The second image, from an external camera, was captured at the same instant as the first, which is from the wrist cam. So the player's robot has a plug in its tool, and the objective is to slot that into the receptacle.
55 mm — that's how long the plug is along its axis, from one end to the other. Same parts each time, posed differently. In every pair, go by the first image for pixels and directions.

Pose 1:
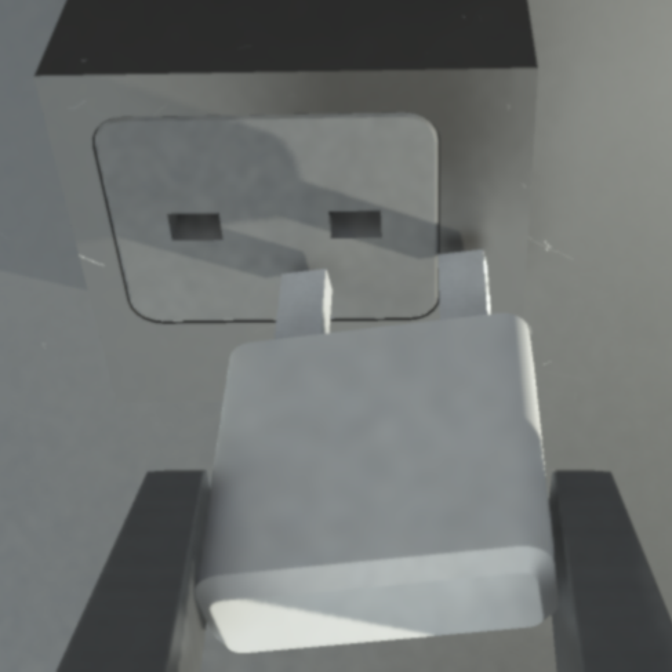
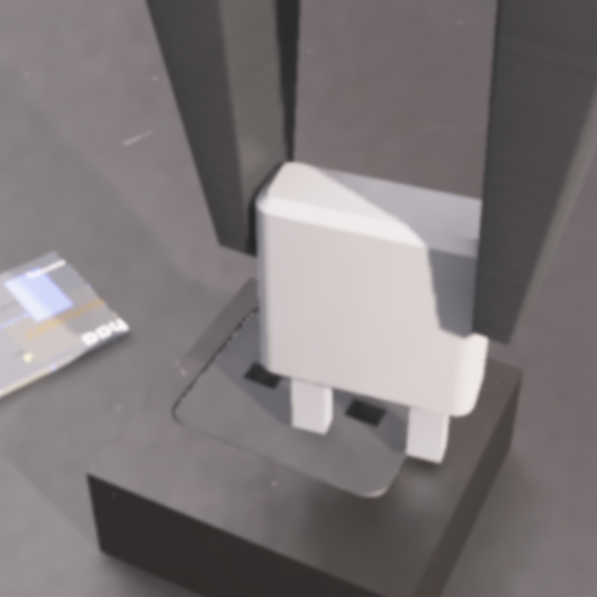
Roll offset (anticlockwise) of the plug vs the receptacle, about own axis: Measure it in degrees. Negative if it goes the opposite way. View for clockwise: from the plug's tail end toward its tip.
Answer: 8.1

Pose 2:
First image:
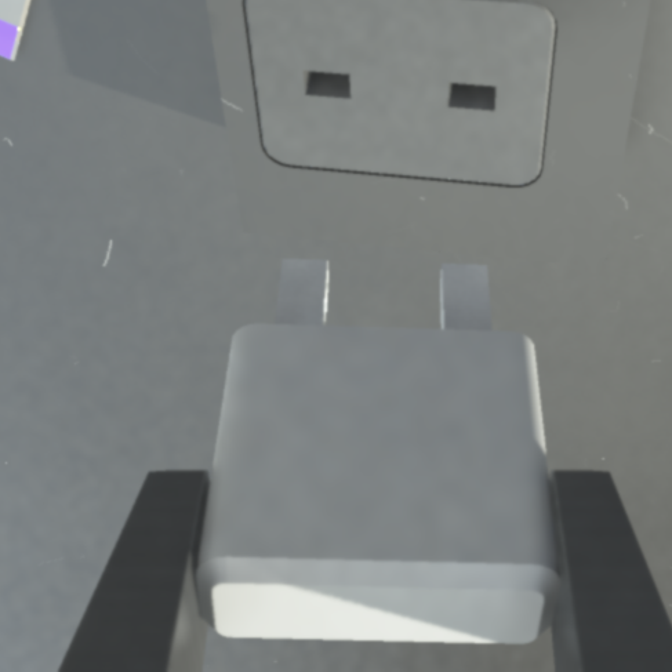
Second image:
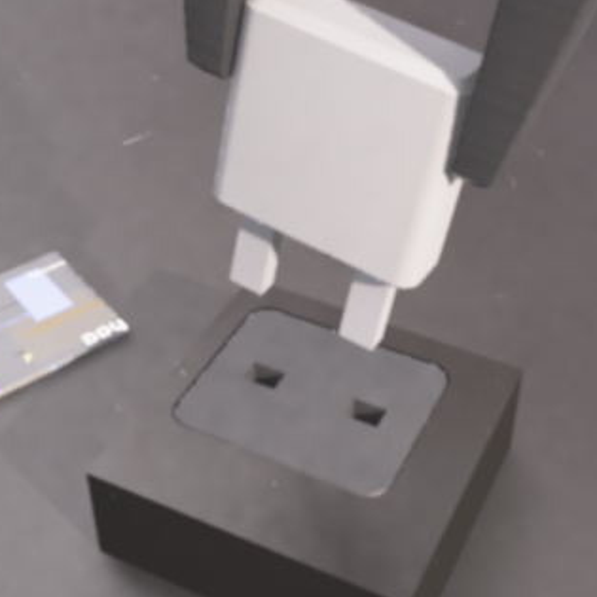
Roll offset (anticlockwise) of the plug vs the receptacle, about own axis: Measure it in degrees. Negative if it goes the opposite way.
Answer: -2.3

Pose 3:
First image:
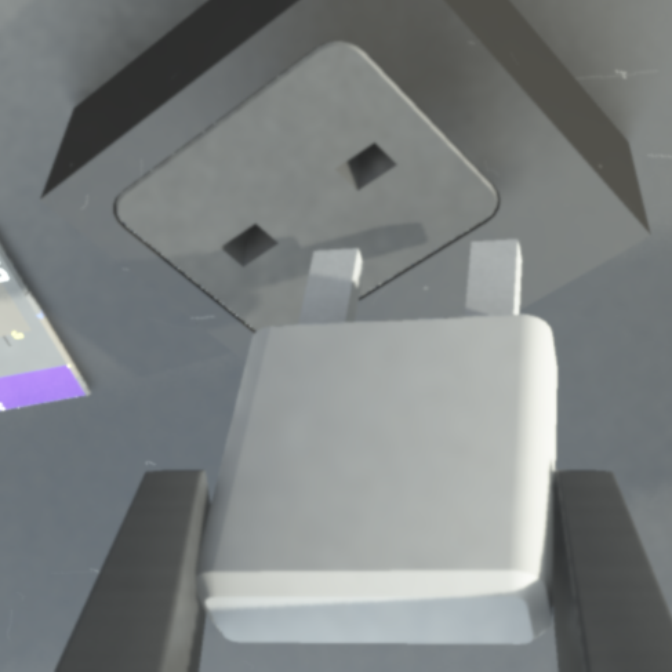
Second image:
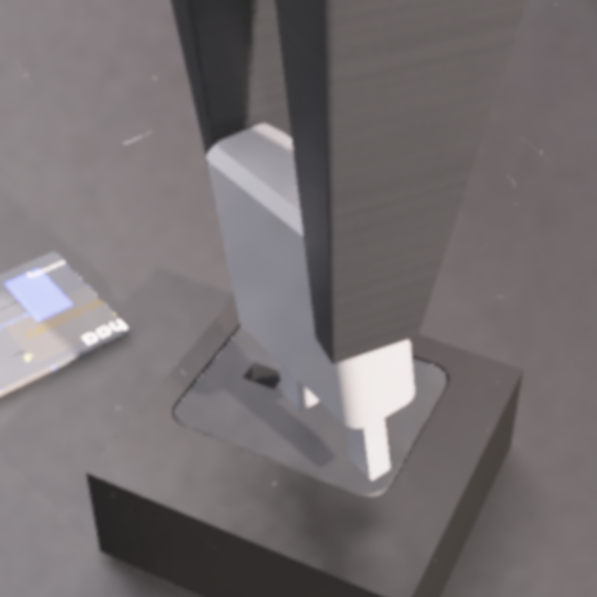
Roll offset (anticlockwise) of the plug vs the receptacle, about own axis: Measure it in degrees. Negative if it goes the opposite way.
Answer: -29.2

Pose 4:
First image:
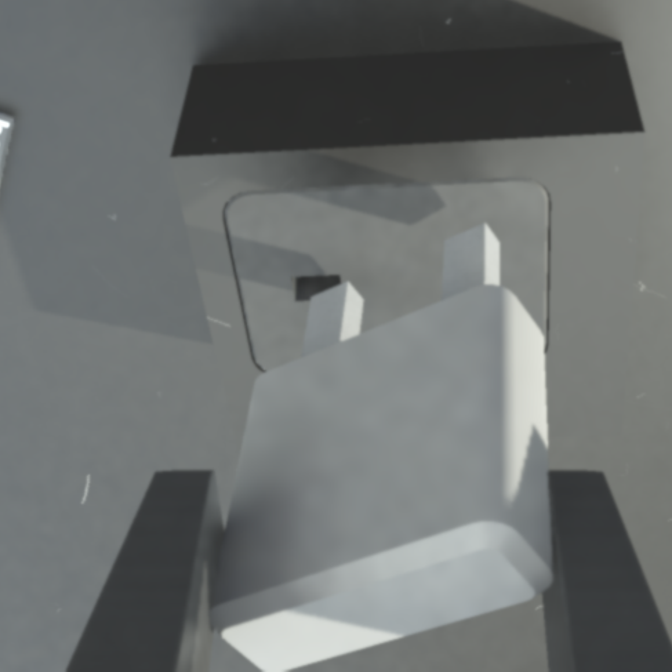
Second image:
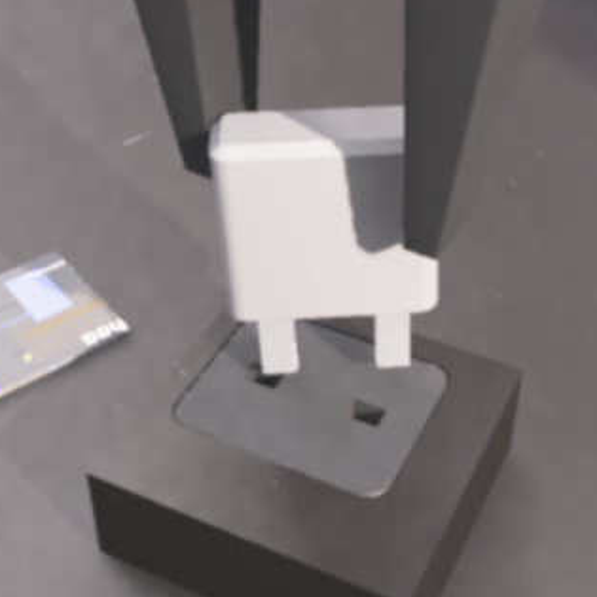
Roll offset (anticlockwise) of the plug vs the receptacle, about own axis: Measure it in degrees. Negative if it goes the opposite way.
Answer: 27.7

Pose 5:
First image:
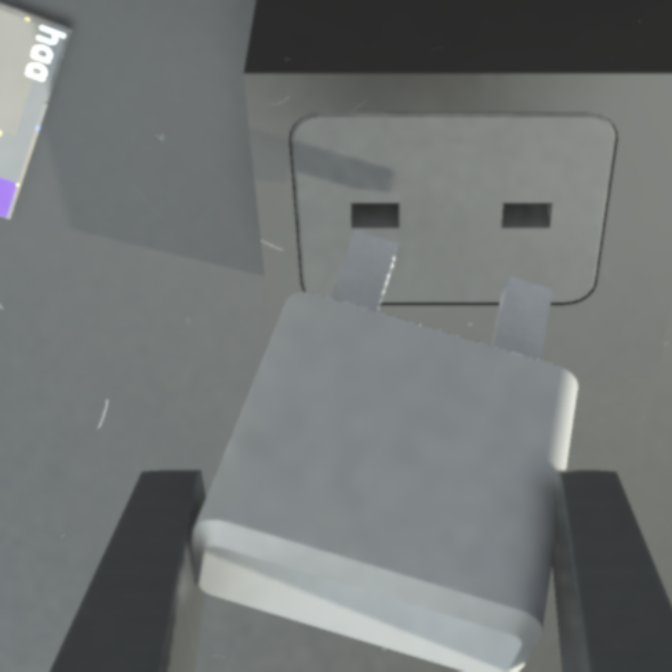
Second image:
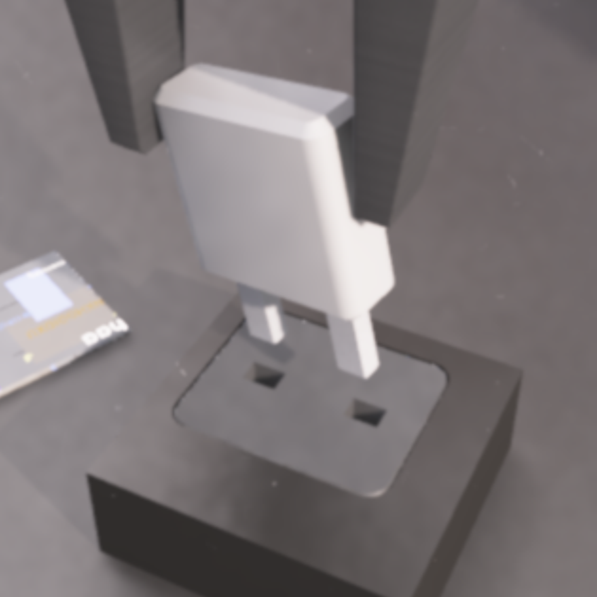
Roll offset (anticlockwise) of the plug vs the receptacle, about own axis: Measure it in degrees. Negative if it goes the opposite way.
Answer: -11.7

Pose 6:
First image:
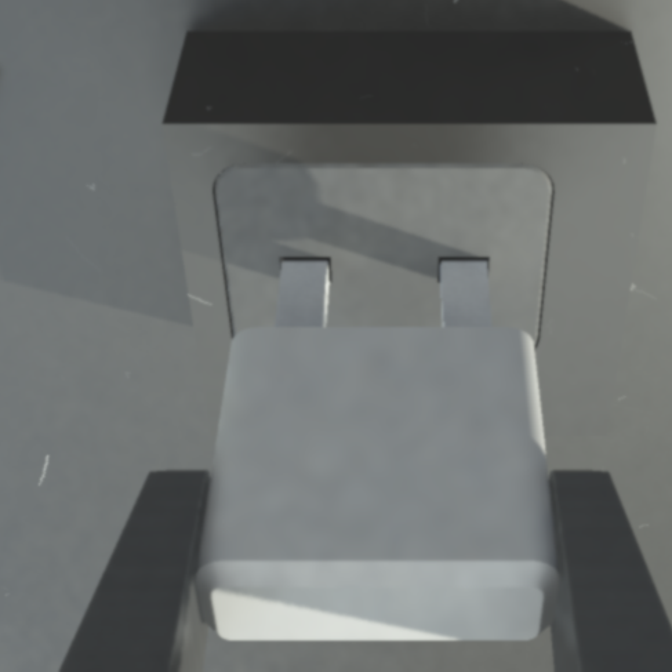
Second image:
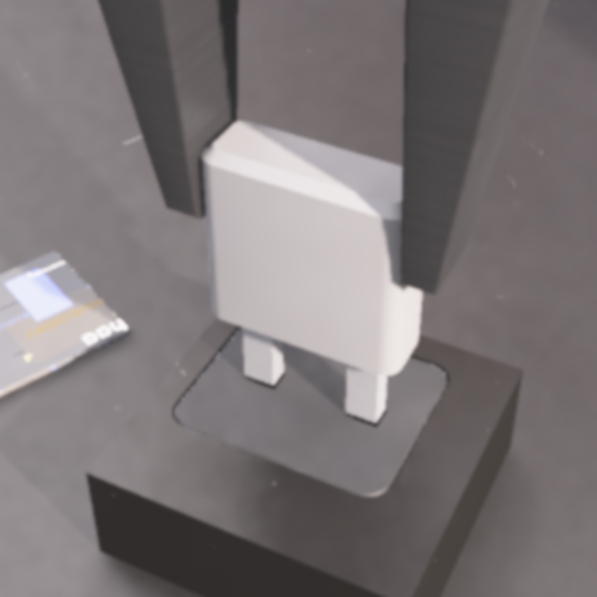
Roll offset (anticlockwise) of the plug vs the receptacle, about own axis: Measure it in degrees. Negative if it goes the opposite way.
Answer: 0.0
